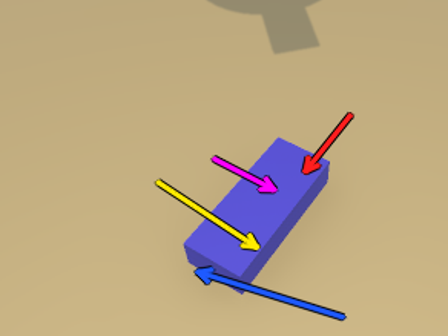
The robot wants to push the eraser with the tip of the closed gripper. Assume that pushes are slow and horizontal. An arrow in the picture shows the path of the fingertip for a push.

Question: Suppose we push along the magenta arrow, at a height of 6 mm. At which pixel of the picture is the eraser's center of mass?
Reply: [261, 210]

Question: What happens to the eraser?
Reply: It slides, and turns clockwise by about 25° (seen from above).
